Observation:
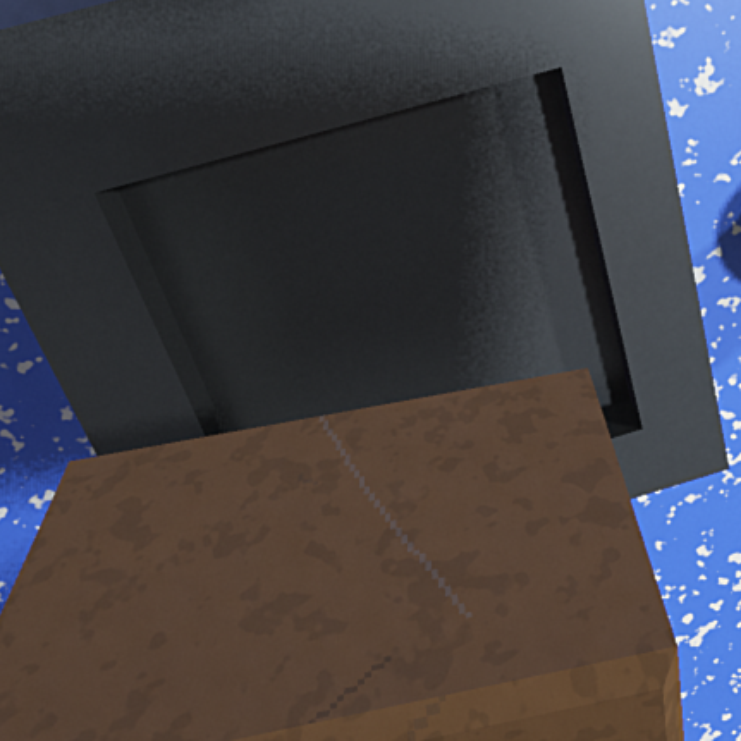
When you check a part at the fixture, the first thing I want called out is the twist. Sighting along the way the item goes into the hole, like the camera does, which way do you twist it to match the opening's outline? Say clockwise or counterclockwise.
counterclockwise
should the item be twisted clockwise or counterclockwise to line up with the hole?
counterclockwise
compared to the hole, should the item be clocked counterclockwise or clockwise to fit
counterclockwise
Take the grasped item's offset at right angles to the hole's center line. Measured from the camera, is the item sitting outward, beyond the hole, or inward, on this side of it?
Outward
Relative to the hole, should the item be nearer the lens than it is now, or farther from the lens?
Nearer
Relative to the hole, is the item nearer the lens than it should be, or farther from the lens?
Farther
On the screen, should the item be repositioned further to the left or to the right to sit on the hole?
It should be repositioned further to the right.
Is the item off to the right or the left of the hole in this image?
The left
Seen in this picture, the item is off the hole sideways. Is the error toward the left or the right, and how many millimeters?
Toward the left, 2.1 mm
